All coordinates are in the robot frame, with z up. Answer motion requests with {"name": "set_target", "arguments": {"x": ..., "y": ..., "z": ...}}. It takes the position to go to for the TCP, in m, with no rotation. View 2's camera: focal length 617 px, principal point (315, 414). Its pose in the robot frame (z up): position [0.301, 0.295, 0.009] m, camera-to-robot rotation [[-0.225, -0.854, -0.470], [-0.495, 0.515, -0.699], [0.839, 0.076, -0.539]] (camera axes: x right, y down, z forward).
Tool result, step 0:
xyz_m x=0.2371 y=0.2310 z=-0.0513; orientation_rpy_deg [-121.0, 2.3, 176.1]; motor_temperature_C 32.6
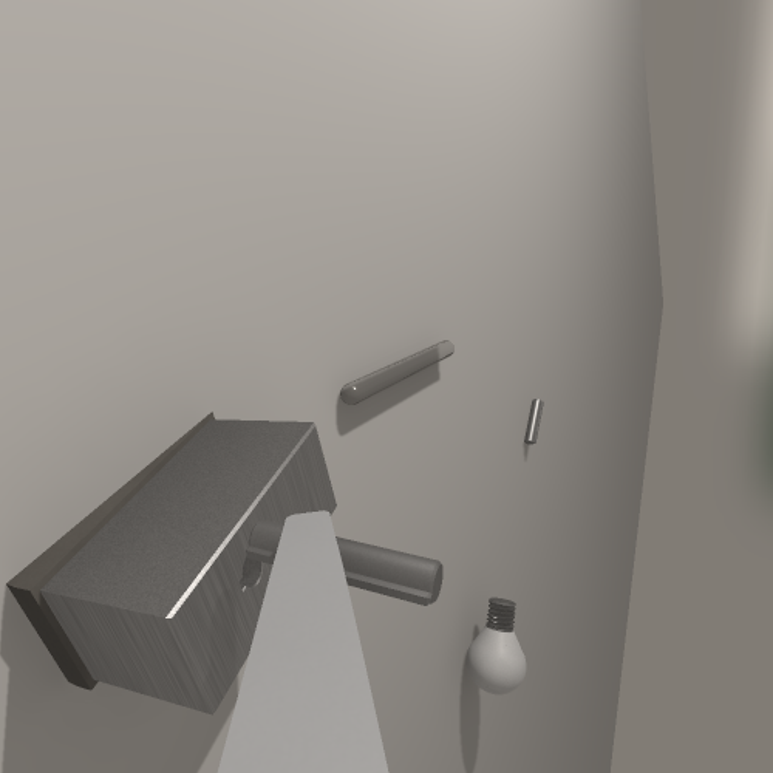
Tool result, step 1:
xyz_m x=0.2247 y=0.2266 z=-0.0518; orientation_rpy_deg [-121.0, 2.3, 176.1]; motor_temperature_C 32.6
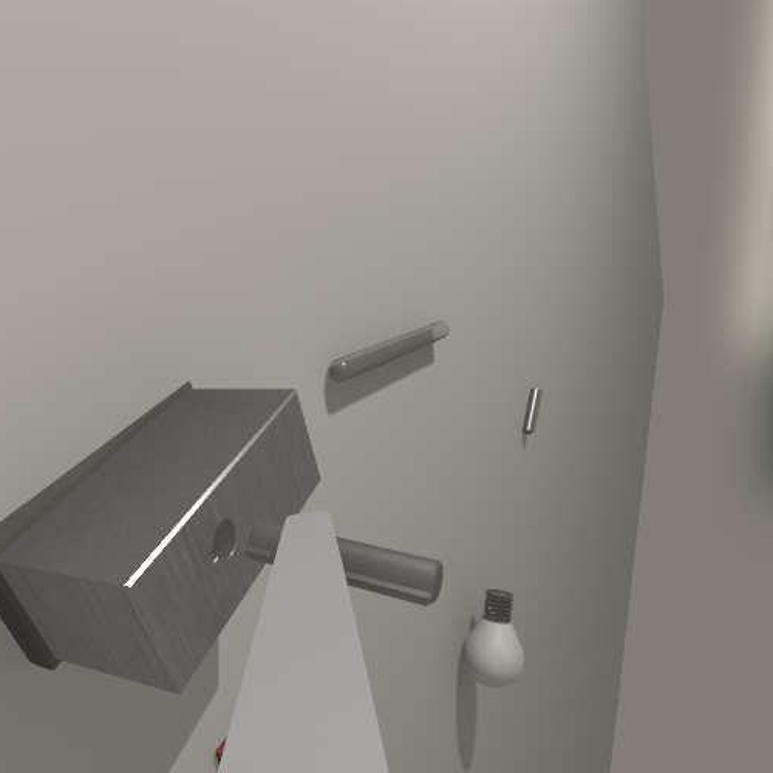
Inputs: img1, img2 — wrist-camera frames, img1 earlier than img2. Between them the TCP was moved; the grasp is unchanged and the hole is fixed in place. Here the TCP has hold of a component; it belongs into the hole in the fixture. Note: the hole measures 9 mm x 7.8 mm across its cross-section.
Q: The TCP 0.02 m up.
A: {"name": "set_target", "arguments": {"x": 0.2247, "y": 0.2266, "z": -0.0318}}
